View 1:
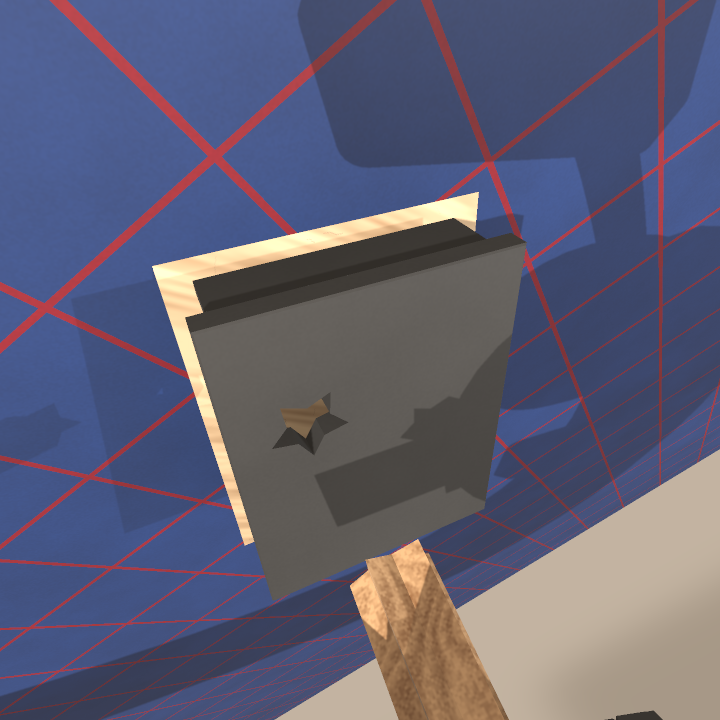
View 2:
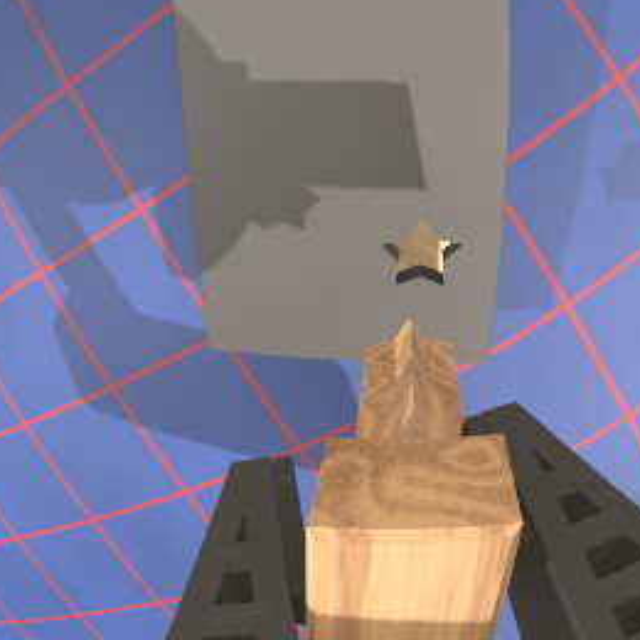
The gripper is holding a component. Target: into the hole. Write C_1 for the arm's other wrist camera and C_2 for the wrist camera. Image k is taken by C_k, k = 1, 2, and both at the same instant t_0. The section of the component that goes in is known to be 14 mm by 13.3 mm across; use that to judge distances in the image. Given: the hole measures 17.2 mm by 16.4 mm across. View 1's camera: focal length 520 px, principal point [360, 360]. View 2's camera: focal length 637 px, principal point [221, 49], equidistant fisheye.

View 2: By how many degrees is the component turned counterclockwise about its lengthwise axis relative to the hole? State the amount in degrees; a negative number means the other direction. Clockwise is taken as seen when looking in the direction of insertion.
2
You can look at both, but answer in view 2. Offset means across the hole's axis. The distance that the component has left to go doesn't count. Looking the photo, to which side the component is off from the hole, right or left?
Left
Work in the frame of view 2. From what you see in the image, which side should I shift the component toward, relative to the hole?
The right
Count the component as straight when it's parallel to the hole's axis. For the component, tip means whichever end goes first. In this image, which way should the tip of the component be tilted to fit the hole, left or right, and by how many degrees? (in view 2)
Right, 3 degrees
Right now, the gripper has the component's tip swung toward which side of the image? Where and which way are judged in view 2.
Left
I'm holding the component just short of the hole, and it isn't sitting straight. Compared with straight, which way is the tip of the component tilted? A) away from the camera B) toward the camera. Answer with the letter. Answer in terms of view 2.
A
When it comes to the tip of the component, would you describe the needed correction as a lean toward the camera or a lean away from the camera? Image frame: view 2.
Toward
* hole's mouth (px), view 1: [309, 426]
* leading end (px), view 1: [390, 564]
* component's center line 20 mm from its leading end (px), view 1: [449, 702]
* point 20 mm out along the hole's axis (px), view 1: [346, 497]
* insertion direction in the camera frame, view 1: [-0.40, -0.55, 0.73]
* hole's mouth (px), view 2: [420, 256]
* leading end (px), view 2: [408, 356]
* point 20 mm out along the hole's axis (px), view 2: [419, 307]
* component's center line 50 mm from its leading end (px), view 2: [407, 577]
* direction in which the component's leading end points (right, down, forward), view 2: [0.26, 0.00, 0.97]
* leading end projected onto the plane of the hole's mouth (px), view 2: [414, 256]
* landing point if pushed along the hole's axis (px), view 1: [315, 424]
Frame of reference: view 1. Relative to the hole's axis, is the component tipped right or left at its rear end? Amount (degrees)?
left, 5°
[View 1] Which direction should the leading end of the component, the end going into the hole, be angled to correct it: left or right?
left
